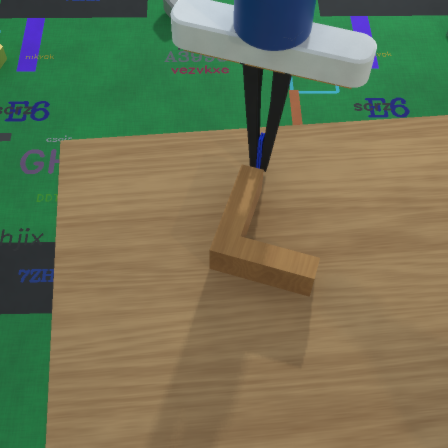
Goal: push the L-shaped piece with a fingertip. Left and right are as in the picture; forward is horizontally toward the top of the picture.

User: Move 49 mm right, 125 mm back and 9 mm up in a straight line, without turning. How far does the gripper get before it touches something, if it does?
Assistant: About 22 mm
